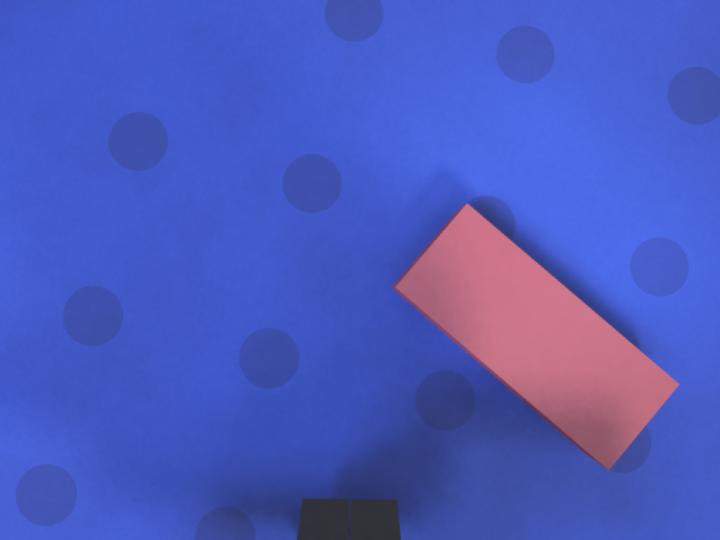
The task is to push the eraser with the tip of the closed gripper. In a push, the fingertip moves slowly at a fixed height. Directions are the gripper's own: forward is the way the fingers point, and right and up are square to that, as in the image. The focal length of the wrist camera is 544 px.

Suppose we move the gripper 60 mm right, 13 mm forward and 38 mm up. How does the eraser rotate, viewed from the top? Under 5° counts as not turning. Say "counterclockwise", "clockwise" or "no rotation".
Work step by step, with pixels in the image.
The push goes from (349, 529) to (645, 334).
In the image, it goes mostly right.
The center of mass is at (527, 333).
The push's line passes below the center of mass.
Pushing right, below the center of mass, turns it counterclockwise.
Answer: counterclockwise
